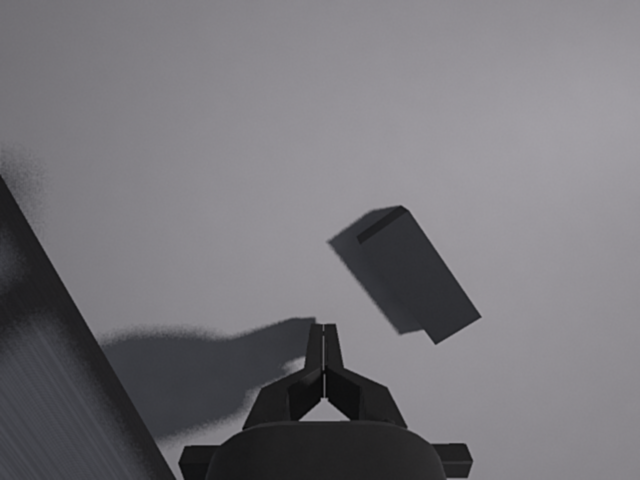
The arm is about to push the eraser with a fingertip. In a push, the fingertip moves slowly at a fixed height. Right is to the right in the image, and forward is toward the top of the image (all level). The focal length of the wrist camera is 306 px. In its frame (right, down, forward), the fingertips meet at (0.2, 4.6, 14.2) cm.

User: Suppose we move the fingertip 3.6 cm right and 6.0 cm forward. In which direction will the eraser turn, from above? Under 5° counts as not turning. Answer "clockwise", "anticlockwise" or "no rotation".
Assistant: clockwise

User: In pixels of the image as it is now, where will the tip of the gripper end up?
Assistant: (410, 212)

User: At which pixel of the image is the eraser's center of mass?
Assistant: (418, 276)

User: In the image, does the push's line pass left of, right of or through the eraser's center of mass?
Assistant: Left of it

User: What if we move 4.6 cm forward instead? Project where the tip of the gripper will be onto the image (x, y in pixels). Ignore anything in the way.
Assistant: (323, 244)

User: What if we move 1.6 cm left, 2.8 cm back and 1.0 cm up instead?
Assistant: (289, 405)
